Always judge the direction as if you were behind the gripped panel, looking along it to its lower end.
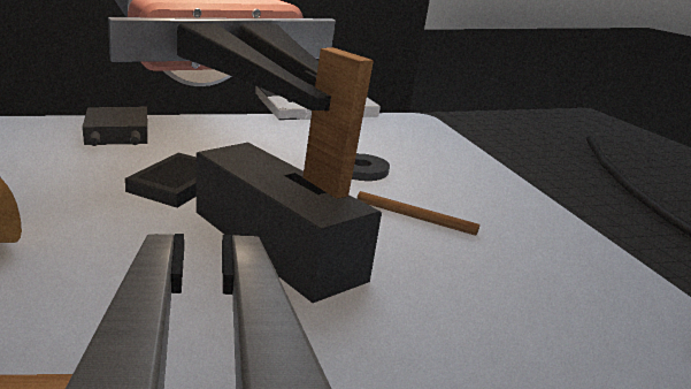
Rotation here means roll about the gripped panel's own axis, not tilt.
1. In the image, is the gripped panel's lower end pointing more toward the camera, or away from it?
away
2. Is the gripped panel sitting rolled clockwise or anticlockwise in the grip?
anticlockwise
